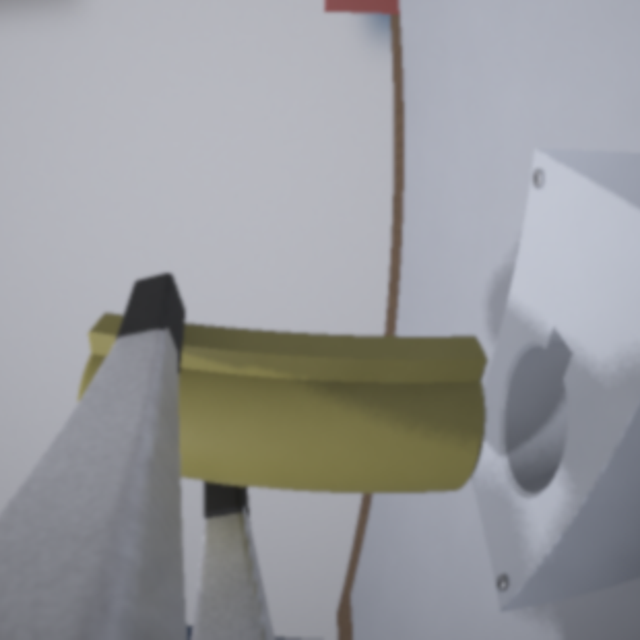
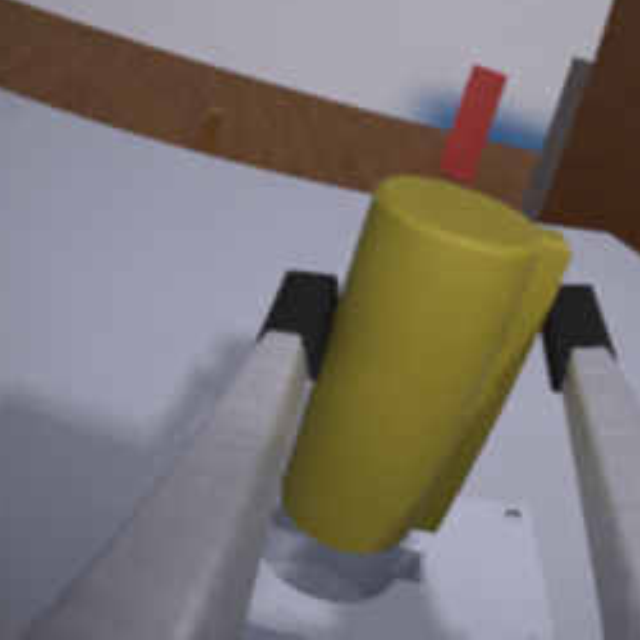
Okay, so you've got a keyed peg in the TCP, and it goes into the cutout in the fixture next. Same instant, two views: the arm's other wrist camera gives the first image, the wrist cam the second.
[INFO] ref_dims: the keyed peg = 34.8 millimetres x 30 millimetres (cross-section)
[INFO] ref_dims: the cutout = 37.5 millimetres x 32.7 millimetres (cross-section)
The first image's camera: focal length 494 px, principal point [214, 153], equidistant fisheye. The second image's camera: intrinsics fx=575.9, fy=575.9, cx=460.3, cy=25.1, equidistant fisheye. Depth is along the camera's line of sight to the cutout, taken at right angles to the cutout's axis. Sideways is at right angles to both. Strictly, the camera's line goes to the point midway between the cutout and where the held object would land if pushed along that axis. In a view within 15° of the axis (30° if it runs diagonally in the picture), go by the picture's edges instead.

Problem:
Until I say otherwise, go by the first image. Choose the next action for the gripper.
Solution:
It's lined up and straight, so slide it straight in.
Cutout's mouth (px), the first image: [529, 420]
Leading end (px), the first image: [462, 421]
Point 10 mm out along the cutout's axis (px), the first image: [487, 424]
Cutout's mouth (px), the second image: [331, 545]
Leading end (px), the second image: [347, 505]
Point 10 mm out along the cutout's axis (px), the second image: [341, 522]
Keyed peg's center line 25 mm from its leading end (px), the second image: [376, 432]
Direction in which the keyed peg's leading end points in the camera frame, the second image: [-0.32, 0.95, -0.01]
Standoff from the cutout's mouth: 15.6 mm
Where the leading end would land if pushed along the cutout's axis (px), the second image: [332, 541]
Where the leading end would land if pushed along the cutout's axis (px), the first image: [527, 416]
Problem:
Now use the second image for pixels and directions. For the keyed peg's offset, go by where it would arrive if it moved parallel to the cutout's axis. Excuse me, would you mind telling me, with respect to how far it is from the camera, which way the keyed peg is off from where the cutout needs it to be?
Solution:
Too far from the camera
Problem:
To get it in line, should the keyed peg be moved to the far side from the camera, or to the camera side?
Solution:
To the camera side, 1.2 mm.
